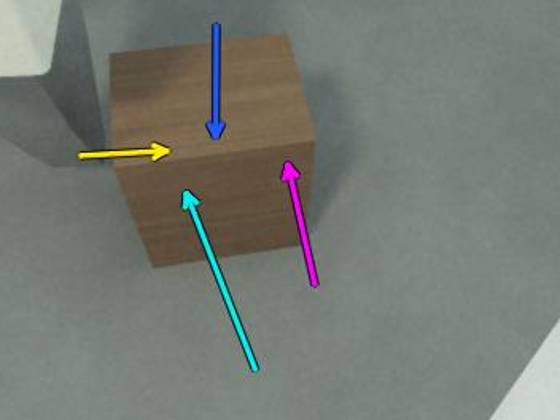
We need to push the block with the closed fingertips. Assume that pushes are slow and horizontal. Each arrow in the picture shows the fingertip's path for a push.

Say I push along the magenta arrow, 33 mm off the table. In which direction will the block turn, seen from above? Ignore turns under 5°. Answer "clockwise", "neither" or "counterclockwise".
counterclockwise
